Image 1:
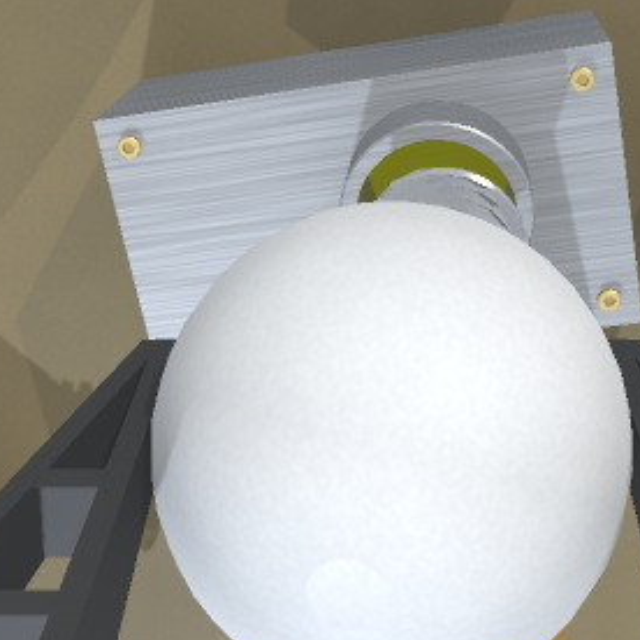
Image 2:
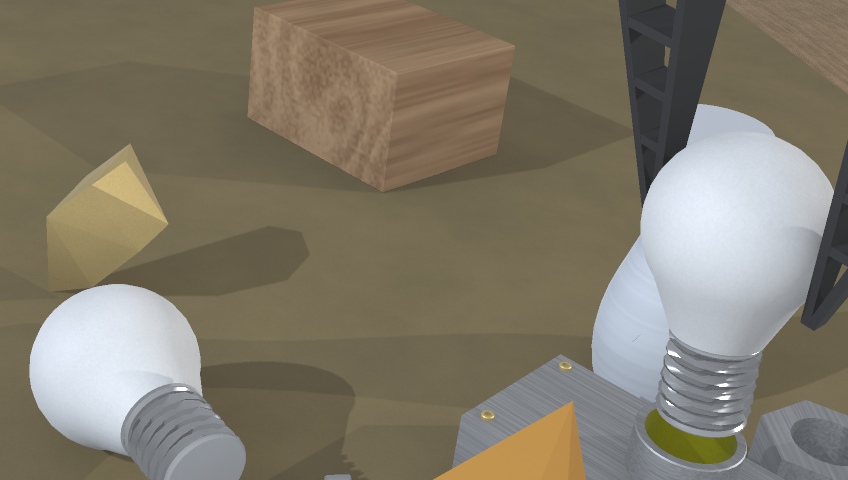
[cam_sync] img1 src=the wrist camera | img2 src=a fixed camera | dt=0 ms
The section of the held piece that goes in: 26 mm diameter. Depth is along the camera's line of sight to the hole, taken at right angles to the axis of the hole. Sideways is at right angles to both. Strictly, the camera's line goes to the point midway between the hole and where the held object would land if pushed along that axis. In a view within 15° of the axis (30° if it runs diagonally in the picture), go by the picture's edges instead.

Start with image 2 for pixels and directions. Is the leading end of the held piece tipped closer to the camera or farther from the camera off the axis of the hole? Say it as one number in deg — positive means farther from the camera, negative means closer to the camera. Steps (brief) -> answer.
If it were straight, the held piece would be seen about 57° from end-on
It's seen about 60° from end-on
Its back end leans 60 - 57 = 3° farther from the camera, so its leading end points closer to the camera
Answer: -3
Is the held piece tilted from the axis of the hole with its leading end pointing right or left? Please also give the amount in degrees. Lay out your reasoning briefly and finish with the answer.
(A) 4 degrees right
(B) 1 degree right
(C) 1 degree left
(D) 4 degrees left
Leading end at (700, 414)
50 mm back along its center line: (734, 251)
If it were straight, that would be at (747, 259)
The difference has a component of 15.5 px left
At about 3.99 px/mm, that's 15.5 / 3.99 = 3.9 mm
Its back end leans asin(3.9 / 50) = 4° that way, so its leading end points right
Answer: A
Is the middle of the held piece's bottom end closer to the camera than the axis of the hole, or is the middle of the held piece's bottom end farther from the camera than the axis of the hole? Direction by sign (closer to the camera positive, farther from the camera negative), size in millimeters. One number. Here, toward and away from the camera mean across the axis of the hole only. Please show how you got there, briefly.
Image 2: leading end at (700, 414), hole at (690, 433)
Image 1: leading end at (446, 242), hole at (436, 217)
Let g be the gap along the axis, d the offset away from image 2's camera, and s the offset to the right in image 2
s ≈ 1.1 mm
In image 2 it looks 6.0 mm out along the axis: 0.82 g + 0.57 d = 6.0
In image 1 it looks 3.8 mm out along the axis: 0.36 g - 0.8 d - 0.49 s = 3.8
Solving: g = 8.4 mm, d = -1.6 mm
Answer: 1.6
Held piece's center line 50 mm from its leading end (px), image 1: (400, 406)
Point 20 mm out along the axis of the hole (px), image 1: (434, 266)
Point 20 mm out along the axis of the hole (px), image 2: (708, 376)
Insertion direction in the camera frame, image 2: [-0.13, 0.87, 0.47]
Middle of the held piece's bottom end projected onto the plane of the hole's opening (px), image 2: (693, 437)
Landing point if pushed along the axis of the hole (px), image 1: (447, 222)
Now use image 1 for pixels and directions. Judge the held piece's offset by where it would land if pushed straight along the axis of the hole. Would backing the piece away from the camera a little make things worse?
Yes
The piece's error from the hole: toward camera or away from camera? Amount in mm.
Away from camera, 0.9 mm.
